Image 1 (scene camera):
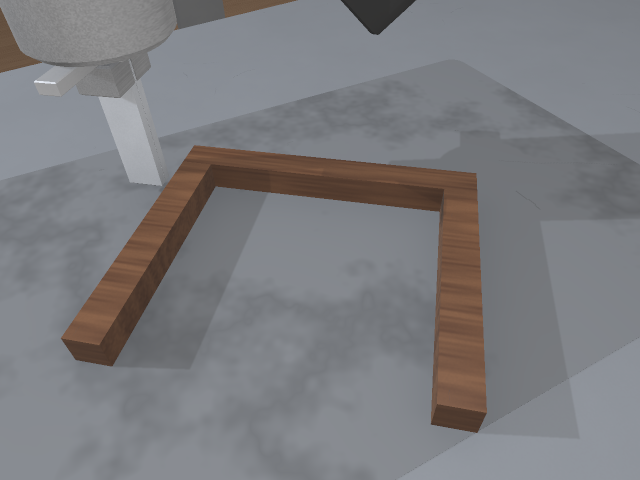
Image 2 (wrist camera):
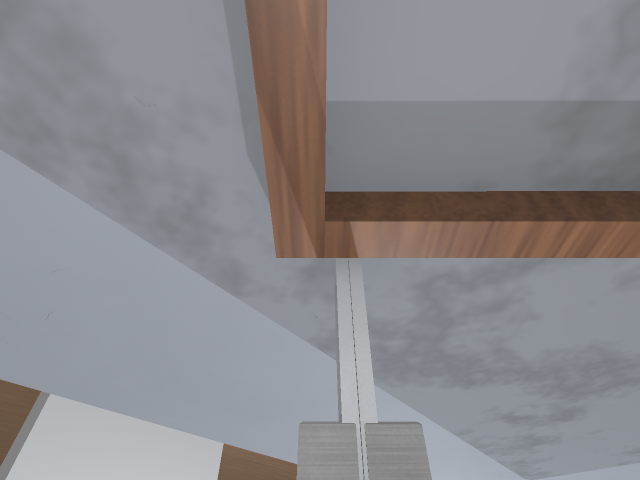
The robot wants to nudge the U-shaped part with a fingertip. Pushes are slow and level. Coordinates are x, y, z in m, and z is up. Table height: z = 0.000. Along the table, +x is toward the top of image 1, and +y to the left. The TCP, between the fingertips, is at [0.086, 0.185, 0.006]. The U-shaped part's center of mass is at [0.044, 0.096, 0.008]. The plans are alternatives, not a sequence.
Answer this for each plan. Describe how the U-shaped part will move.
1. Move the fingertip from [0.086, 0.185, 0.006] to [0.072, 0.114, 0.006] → It slides, and turns clockwise by about 10° (seen from above).
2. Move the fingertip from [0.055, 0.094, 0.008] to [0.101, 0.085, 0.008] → It slides along with almost no turn.
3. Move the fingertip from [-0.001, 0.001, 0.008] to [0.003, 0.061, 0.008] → It slides, and turns clockwise by about 10° (seen from above).
